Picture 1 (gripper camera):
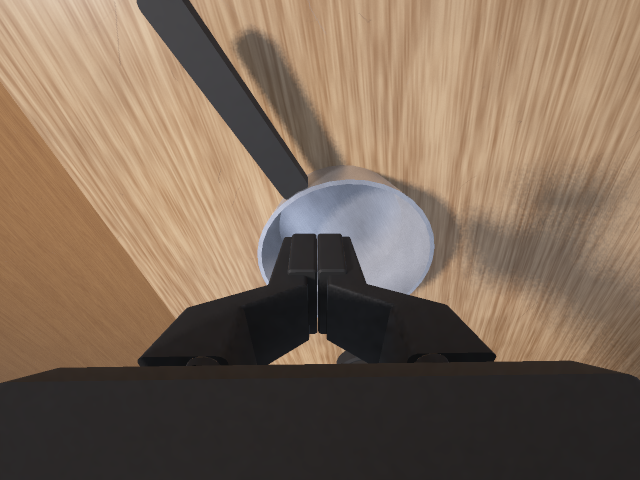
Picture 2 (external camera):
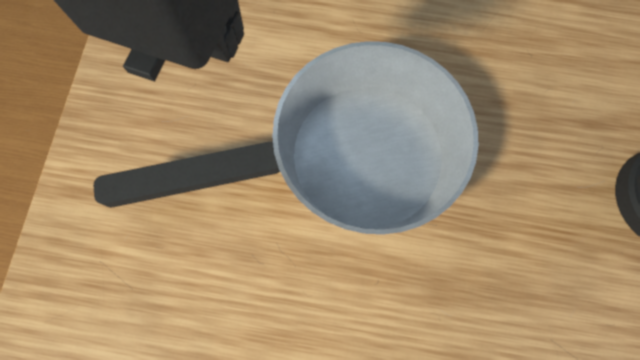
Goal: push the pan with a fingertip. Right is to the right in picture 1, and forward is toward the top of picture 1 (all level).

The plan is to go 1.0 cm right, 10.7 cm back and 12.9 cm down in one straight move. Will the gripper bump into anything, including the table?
No
